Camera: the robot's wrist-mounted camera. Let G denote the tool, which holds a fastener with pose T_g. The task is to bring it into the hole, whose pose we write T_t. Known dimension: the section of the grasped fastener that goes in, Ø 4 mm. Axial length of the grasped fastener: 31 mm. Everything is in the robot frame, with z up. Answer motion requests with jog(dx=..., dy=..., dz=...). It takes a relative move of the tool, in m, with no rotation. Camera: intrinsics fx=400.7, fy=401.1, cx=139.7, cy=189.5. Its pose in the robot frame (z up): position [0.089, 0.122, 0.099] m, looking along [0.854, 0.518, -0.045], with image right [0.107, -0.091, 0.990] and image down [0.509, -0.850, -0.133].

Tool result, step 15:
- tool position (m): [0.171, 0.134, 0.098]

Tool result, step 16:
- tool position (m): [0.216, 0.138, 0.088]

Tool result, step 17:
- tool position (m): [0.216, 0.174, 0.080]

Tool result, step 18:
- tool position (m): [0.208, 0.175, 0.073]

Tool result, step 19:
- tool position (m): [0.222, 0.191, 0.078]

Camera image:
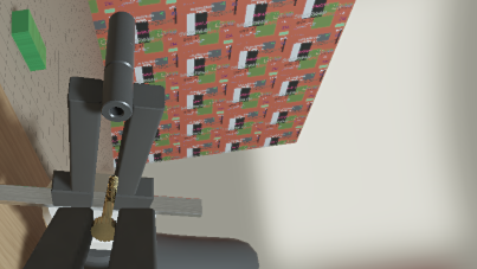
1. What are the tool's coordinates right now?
[0.222, 0.191, 0.078]
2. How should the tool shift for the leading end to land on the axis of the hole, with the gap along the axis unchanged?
jog(dx=-0.026, dy=0.000, dz=0.004)
